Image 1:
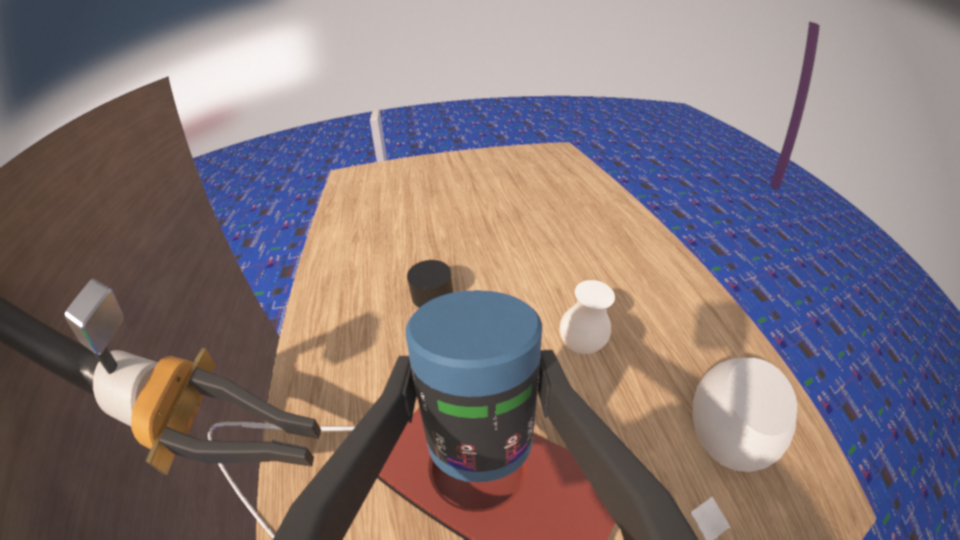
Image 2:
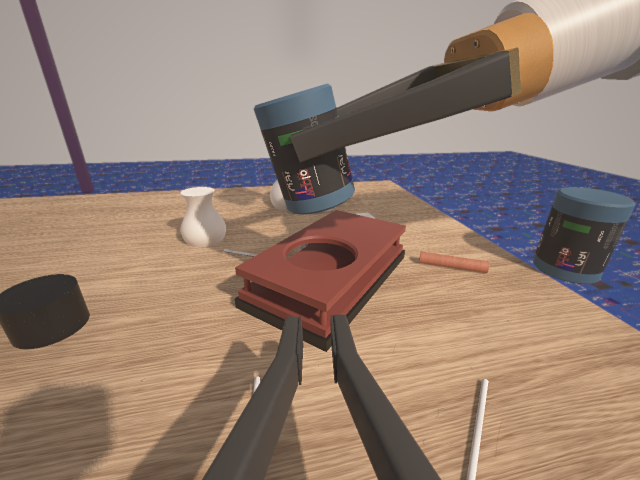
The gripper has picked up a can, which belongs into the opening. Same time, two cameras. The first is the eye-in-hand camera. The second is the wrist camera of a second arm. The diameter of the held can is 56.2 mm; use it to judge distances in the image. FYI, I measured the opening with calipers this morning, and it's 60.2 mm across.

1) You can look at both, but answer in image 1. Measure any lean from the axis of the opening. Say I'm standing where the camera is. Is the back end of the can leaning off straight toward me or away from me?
Away

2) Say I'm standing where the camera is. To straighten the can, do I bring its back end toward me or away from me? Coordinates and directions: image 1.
Toward

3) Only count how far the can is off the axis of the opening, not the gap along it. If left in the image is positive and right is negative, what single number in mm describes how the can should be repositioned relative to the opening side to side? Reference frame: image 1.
+3.1 mm

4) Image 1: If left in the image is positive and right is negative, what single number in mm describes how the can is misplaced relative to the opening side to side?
-3.1 mm
